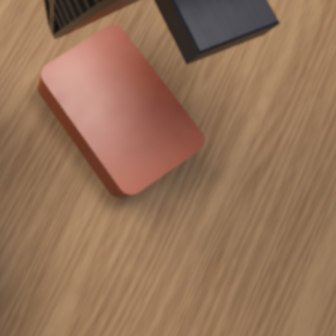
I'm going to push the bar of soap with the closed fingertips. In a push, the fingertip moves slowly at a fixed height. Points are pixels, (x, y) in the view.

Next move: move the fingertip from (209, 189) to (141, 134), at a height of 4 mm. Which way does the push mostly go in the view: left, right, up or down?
left

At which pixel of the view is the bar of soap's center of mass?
(115, 112)

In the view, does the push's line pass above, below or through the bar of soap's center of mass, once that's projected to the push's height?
Through it

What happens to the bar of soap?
It slides along with almost no turn.
